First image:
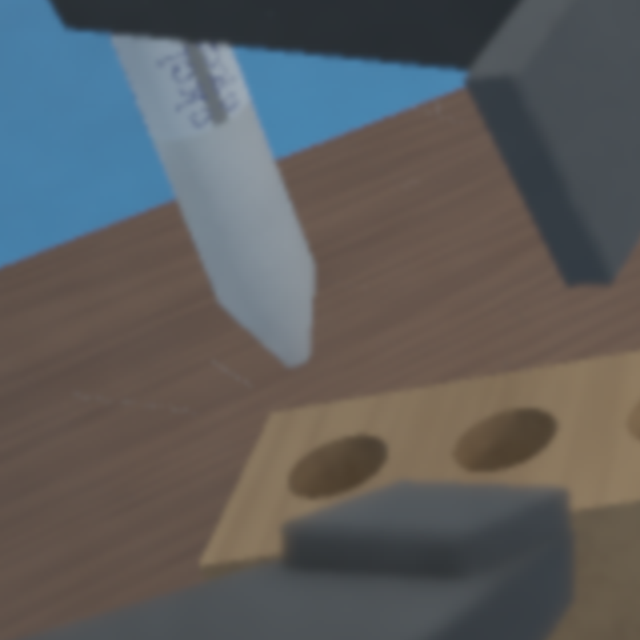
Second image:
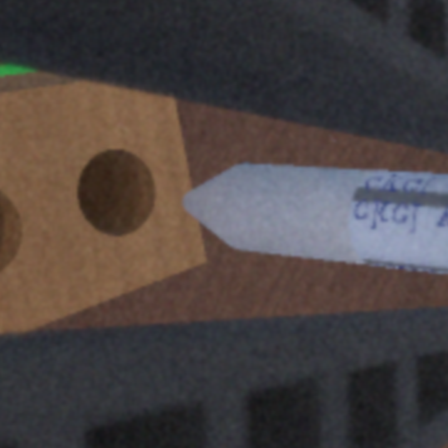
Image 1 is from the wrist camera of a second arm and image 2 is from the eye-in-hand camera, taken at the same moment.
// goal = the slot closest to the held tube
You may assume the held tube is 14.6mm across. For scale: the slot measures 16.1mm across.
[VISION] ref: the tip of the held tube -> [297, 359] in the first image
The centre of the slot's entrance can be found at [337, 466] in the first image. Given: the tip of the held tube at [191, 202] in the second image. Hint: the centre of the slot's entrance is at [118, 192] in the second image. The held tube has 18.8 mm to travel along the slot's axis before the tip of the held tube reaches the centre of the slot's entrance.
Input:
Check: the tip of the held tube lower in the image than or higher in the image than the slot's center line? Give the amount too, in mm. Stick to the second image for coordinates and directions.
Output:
0.6 mm lower
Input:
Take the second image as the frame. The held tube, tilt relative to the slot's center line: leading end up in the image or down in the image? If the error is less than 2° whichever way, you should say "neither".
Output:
neither
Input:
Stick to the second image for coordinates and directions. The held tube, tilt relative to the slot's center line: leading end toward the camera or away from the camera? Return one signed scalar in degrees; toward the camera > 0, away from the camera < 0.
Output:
0
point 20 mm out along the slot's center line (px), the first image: [293, 354]
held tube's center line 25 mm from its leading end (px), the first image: [238, 212]
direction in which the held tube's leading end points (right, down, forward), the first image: [0.30, 0.87, 0.39]
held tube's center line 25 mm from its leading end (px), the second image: [300, 211]
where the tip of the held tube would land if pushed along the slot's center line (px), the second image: [118, 195]
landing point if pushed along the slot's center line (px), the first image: [339, 463]
